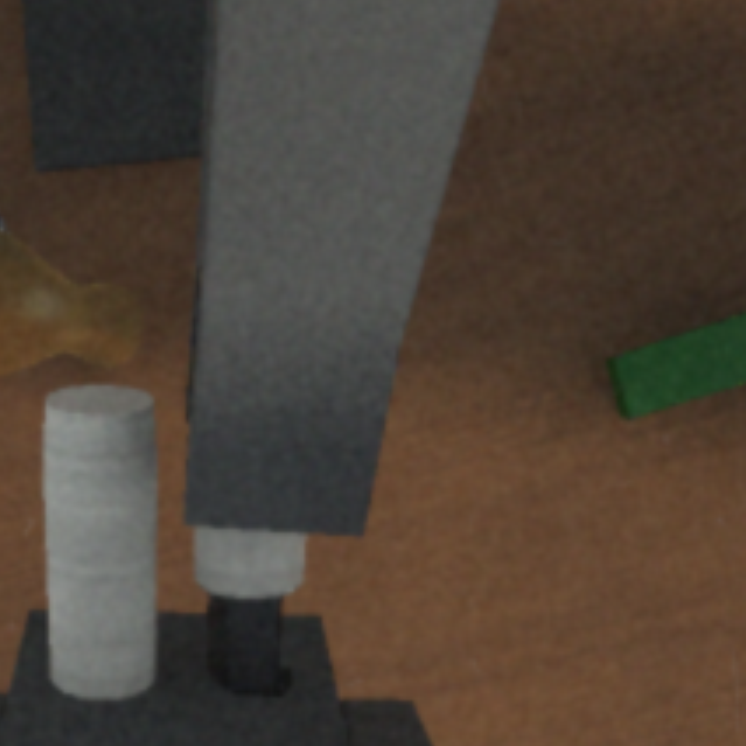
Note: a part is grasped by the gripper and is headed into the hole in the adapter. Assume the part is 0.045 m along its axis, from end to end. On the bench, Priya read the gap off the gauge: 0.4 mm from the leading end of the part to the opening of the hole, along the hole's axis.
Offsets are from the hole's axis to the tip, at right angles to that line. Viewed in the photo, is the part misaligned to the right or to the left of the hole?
Left
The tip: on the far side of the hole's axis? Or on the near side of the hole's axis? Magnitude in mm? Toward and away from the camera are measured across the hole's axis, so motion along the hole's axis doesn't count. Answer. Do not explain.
0.2 mm to the near side
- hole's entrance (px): [257, 680]
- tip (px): [244, 678]
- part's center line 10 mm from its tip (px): [247, 597]
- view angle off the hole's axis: 62.6°
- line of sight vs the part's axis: 66.3°
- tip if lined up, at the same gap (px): [257, 677]
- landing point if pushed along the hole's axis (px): [243, 680]
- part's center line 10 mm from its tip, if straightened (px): [247, 600]
